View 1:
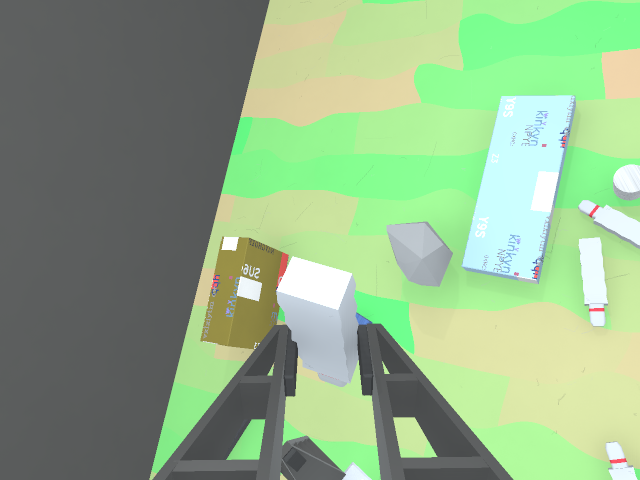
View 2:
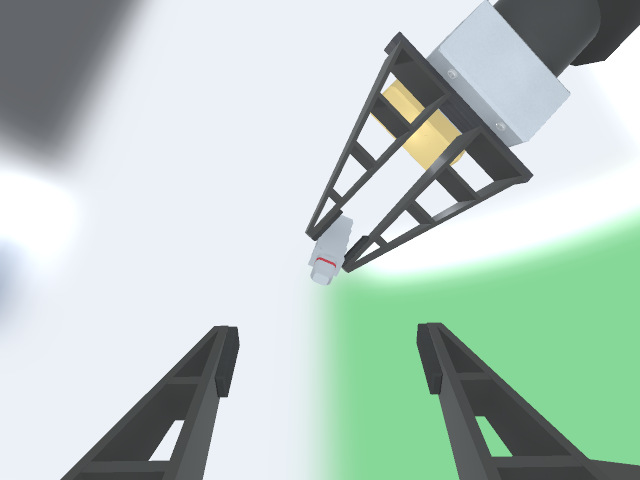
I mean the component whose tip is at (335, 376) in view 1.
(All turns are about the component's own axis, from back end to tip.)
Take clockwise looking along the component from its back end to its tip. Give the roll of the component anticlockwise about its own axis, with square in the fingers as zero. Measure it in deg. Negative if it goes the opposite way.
-21

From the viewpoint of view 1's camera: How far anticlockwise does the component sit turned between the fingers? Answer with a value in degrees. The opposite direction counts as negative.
-21

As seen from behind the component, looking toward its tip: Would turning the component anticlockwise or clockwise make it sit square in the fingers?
Anticlockwise
